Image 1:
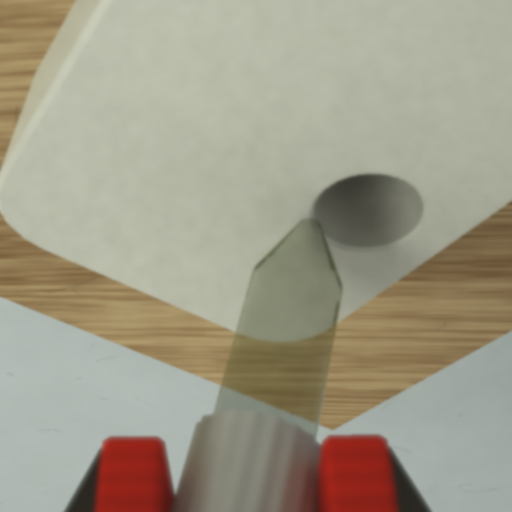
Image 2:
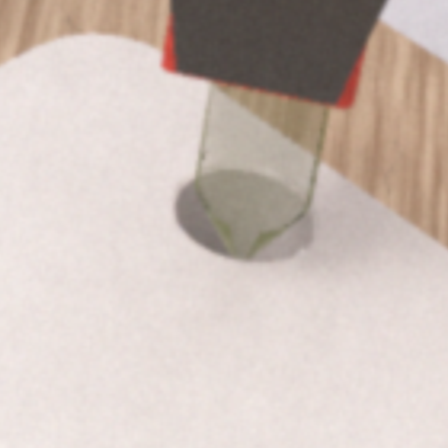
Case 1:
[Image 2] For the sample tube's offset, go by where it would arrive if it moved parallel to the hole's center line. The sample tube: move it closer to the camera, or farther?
Farther
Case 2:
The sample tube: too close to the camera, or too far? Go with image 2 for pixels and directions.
Too close
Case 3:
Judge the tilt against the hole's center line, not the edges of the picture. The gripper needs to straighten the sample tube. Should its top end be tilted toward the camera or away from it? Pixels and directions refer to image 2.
away
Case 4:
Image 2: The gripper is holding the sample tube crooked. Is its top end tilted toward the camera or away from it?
toward
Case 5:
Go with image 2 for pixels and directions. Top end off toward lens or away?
toward
